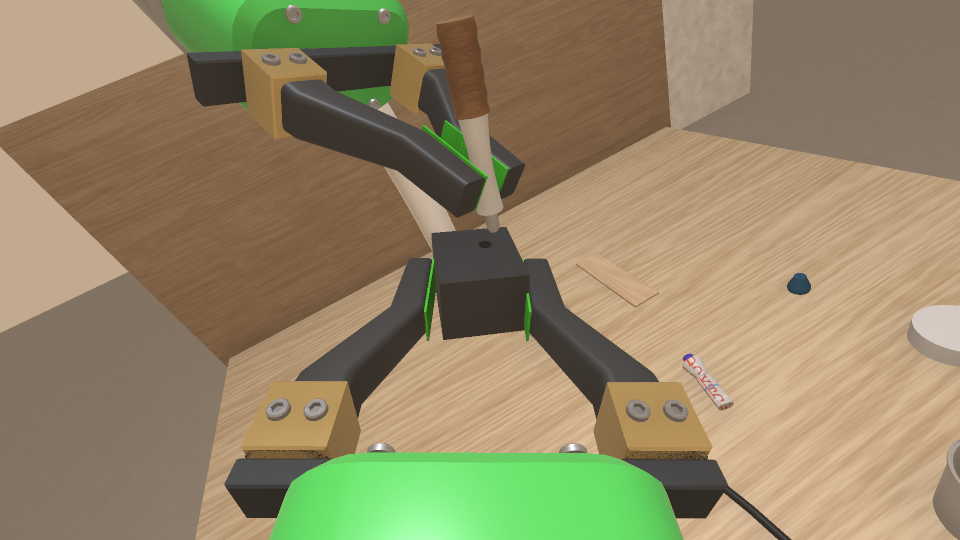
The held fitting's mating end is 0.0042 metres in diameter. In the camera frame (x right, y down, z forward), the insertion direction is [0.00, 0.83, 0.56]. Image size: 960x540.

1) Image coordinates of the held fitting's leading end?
(493, 230)

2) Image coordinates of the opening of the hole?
(485, 244)

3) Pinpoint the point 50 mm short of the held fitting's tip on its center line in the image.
(462, 59)

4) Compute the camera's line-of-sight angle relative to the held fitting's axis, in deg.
59.8°

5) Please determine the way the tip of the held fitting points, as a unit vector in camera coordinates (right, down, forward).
[0.18, 0.80, 0.58]

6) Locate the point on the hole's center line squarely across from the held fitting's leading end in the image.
(485, 227)

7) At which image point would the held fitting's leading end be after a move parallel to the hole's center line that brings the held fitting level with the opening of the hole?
(493, 247)

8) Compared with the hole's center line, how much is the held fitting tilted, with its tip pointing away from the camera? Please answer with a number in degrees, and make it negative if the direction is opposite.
2.2

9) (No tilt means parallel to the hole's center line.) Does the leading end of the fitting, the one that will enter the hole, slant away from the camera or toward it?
away

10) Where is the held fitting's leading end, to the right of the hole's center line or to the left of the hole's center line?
right

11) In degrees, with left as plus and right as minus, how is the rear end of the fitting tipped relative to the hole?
+10.2°

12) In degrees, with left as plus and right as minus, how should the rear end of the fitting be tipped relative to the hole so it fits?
-10.2°
